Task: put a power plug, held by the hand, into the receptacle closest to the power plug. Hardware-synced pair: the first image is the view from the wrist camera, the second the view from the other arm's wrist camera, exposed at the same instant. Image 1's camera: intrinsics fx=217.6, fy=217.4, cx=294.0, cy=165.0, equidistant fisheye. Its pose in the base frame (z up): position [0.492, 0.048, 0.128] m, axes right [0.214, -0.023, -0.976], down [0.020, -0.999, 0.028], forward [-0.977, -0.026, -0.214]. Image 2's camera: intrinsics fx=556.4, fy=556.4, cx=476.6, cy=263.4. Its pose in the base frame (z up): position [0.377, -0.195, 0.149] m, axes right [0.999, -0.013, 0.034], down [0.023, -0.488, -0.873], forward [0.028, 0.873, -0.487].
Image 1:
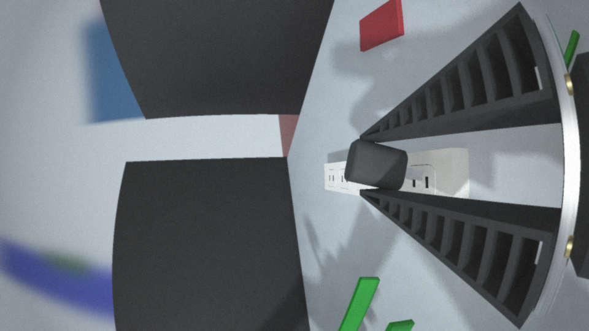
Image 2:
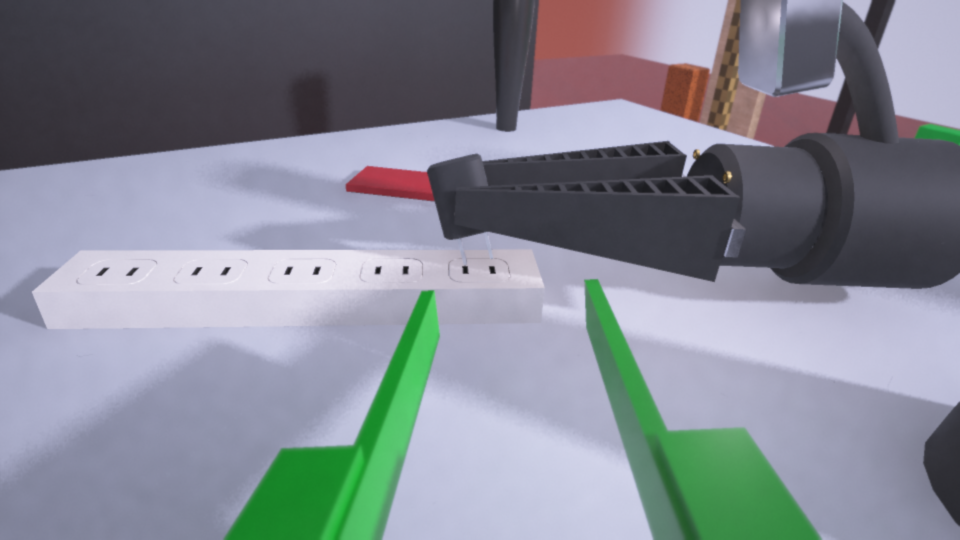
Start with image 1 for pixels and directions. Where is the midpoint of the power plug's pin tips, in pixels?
[417, 176]

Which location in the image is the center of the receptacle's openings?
[420, 182]

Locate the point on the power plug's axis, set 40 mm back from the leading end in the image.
[362, 162]

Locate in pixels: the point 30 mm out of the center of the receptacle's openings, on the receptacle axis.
[385, 185]

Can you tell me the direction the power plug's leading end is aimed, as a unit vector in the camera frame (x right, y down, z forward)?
[0.98, 0.22, -0.05]

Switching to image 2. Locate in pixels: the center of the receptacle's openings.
[478, 269]

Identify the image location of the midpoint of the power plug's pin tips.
[478, 260]

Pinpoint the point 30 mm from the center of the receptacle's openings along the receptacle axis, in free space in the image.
[481, 211]

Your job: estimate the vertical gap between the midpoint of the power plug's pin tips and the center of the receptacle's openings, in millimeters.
2.6 mm

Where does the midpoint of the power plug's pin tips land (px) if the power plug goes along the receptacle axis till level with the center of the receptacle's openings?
[478, 265]

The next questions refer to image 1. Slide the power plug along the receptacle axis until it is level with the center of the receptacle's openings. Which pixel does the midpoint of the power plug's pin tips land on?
[420, 175]

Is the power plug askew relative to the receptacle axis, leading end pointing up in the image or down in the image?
Down

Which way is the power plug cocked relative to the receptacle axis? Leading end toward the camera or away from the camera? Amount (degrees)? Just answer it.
Toward, 14 degrees

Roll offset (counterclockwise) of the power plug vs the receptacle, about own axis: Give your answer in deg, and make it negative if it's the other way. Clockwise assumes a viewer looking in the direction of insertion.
-2

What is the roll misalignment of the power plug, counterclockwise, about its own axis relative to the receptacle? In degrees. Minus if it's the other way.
-2
